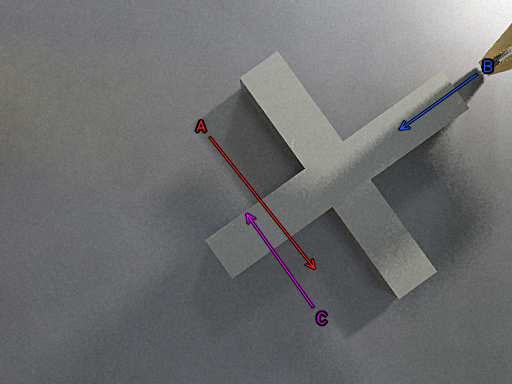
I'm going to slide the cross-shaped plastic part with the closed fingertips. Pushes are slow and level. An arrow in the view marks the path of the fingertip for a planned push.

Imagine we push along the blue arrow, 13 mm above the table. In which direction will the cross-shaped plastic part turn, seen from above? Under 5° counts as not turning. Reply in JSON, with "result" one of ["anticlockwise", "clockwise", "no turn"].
{"result": "no turn"}
